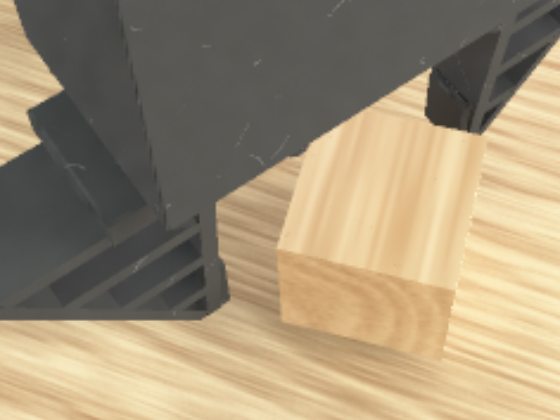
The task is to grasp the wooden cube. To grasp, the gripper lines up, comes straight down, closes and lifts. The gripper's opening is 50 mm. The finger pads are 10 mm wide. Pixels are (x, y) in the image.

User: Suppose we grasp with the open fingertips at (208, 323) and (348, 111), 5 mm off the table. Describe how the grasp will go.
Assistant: A finger catches its edge, and pushes it aside.
